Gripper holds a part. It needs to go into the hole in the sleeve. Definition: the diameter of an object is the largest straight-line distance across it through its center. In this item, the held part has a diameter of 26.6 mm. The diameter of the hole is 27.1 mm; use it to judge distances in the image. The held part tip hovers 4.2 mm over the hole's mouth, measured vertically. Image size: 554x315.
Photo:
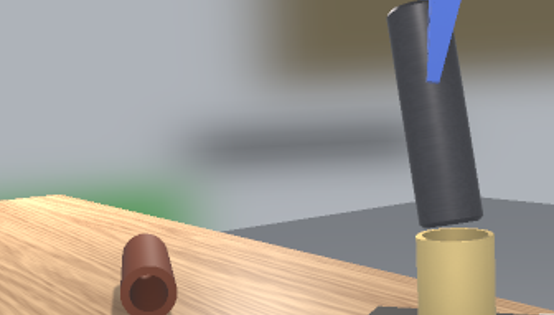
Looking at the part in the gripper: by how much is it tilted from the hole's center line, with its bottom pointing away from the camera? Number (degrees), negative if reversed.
-9
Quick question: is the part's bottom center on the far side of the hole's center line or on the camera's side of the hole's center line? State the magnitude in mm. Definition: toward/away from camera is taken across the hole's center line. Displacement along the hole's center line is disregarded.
Unclear from this view: probably between 7 mm to the camera's side and 9 mm to the far side. I'd look again from closer, or from another side.
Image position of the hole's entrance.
(454, 234)
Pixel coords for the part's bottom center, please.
(451, 224)
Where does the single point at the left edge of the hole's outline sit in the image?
(421, 235)
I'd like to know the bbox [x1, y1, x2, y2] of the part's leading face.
[424, 220, 479, 228]
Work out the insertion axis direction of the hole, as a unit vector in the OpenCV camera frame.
[0.05, 0.99, 0.15]
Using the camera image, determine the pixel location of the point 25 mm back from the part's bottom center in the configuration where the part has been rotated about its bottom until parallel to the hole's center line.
(450, 163)
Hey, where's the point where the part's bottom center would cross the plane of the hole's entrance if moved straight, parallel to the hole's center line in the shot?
(452, 234)
